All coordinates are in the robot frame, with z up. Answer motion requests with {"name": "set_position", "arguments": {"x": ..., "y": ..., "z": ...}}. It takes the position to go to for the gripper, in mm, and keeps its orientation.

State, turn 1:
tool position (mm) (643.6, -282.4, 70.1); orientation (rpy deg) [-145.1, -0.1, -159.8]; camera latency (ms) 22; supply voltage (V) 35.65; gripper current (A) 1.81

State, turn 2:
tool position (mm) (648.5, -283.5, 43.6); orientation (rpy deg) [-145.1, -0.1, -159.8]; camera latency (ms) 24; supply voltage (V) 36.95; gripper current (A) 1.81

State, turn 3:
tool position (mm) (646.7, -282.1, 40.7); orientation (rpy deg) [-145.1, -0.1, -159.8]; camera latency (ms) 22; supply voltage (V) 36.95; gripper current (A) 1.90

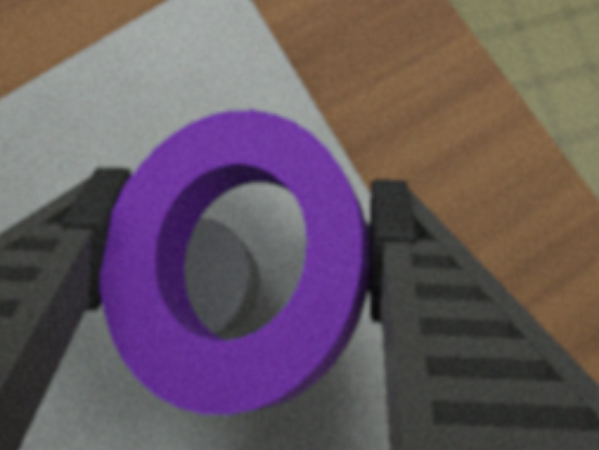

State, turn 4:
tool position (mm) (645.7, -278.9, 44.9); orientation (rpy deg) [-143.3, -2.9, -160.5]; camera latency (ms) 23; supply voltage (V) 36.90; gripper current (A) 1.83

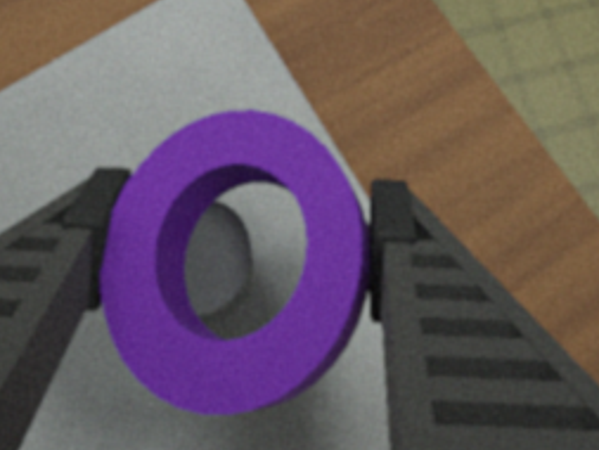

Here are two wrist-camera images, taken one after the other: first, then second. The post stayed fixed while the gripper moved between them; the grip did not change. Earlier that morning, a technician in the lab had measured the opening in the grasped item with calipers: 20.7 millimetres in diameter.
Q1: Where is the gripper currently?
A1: (645.7, -278.9, 44.9)

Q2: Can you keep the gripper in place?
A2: {"name": "set_position", "arguments": {"x": 645.7, "y": -278.9, "z": 44.9}}
